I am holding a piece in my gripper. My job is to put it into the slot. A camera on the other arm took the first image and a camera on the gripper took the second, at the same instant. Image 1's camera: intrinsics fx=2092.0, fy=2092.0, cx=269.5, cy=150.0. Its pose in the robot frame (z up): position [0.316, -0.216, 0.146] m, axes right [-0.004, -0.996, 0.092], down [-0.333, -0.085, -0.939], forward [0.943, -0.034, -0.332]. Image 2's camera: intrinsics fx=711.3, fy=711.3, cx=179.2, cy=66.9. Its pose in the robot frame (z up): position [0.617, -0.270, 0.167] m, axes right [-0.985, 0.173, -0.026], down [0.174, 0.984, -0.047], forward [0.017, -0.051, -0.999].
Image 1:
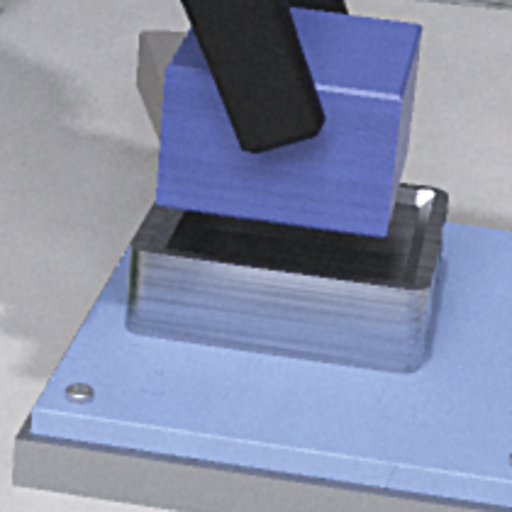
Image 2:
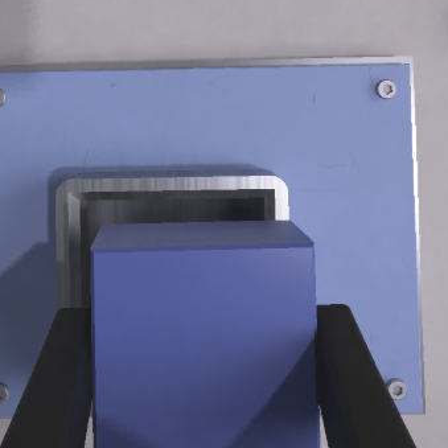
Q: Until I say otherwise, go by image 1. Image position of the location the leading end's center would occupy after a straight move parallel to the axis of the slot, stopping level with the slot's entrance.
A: (282, 226)

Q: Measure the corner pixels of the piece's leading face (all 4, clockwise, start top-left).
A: (201, 127), (403, 155), (382, 238), (160, 206)

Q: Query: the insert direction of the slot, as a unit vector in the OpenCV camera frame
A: [-0.09, 0.94, 0.33]

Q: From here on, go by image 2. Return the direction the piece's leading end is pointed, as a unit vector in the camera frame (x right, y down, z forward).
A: [-0.02, 0.05, 1.00]

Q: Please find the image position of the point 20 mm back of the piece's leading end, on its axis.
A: (204, 354)

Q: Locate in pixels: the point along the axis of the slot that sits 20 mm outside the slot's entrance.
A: (169, 327)

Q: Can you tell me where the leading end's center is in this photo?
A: (198, 316)

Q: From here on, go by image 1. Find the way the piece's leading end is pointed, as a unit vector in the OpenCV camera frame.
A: [-0.08, 0.92, 0.38]

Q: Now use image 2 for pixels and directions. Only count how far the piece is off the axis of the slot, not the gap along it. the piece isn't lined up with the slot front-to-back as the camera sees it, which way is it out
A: back, away from the camera

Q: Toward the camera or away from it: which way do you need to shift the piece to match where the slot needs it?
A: Toward

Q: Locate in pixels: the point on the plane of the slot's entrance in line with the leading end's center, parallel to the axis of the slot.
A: (198, 304)

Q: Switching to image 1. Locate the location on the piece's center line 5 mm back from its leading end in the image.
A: (289, 150)

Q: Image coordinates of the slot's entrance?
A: (297, 217)

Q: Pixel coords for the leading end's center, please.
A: (286, 180)

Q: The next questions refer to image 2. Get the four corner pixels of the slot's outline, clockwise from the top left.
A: (78, 202), (265, 199), (270, 390), (80, 392)

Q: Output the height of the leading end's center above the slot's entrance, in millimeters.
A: 8 mm

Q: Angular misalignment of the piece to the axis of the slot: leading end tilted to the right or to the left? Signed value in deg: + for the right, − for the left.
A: -3

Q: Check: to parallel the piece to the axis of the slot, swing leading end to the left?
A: No

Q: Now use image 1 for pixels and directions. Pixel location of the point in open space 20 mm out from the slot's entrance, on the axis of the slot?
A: (309, 99)

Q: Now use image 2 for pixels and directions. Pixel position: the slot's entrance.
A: (173, 295)
